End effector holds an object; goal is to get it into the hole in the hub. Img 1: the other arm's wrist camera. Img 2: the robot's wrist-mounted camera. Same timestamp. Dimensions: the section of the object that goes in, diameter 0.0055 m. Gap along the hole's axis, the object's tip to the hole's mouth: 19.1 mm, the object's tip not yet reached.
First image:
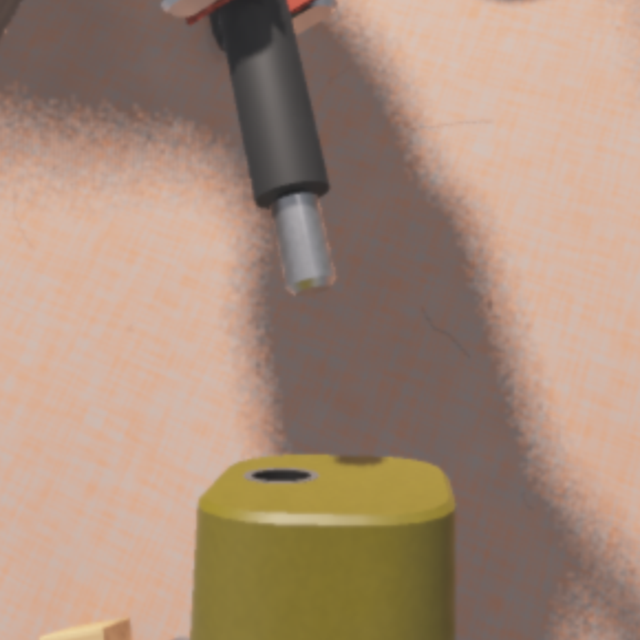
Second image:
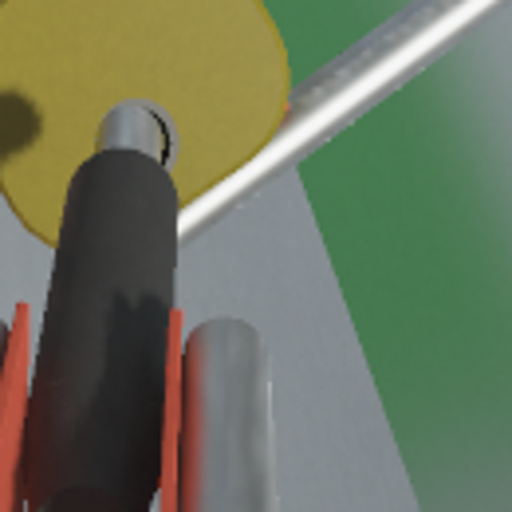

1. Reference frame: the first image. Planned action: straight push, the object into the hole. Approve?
Not yet. Tilt the object's tail end 13 degrees to the right and 12 degrees nearer to the camera, pivoting on its tip. Shift the object 2.7 mm to the left and 2.1 mm further from the camera. Then guide it straight in.
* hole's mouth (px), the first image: (281, 475)
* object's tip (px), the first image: (312, 290)
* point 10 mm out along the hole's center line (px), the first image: (285, 376)
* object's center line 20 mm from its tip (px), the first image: (277, 123)
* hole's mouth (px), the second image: (137, 143)
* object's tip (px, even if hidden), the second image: (130, 134)
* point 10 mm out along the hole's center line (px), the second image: (133, 161)
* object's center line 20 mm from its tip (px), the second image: (114, 272)
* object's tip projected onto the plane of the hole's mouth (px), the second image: (137, 103)
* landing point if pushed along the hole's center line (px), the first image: (306, 479)
